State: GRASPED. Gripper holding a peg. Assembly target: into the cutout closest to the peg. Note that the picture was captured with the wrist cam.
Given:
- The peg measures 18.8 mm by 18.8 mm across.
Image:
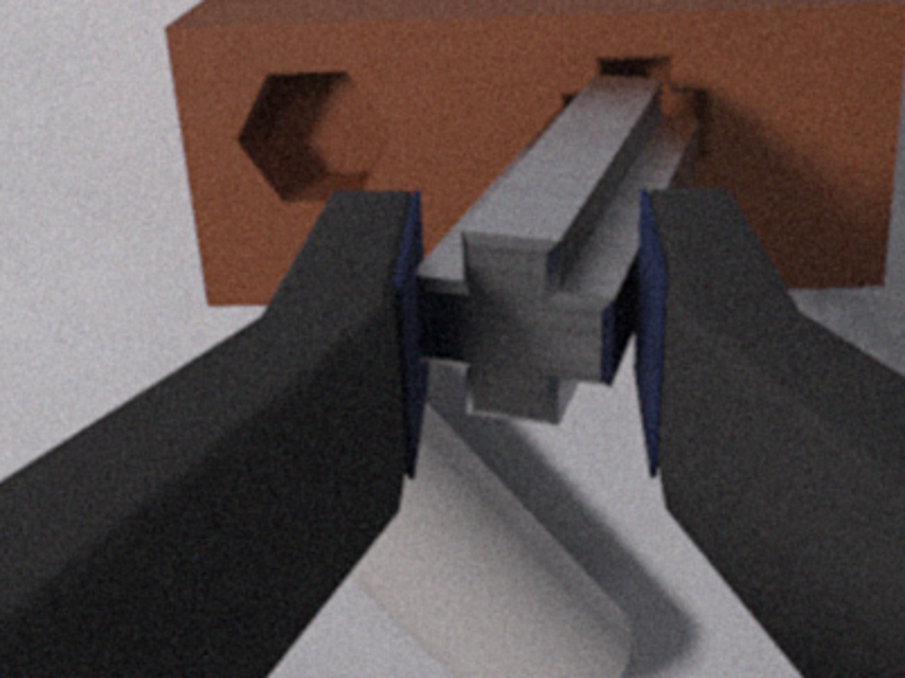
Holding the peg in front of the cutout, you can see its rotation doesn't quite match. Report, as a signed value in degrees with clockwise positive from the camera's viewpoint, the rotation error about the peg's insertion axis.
+2 degrees

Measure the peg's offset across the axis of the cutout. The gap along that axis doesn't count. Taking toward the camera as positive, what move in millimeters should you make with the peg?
-0.7 mm

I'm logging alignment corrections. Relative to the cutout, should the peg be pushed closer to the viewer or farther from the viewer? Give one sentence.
It should be pushed farther from the viewer.

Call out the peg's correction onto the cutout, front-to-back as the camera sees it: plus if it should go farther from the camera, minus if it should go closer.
+0.7 mm

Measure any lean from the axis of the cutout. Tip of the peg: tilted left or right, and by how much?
Right by 15°

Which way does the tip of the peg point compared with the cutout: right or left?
Right

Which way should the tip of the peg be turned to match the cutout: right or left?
Left

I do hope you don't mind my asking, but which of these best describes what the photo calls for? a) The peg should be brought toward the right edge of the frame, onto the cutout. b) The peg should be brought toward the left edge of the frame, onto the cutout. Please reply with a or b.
a

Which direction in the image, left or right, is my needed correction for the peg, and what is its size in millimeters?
Right, 1.6 mm
